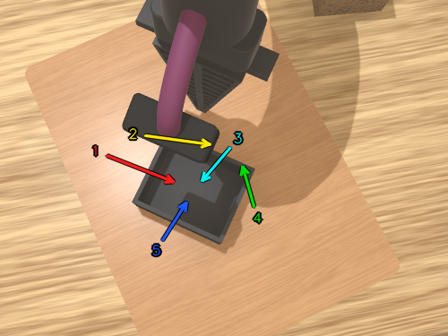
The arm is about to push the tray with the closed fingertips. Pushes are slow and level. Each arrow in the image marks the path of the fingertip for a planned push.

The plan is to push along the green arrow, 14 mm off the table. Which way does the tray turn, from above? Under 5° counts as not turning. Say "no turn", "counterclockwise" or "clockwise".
counterclockwise
